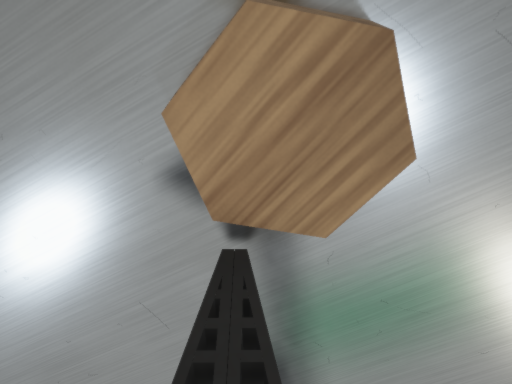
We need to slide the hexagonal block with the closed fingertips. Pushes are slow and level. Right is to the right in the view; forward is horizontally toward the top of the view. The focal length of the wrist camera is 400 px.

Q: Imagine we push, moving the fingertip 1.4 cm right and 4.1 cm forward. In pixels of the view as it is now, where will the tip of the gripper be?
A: [276, 155]

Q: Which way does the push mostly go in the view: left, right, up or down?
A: up

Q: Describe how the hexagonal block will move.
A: It slides along with almost no turn.
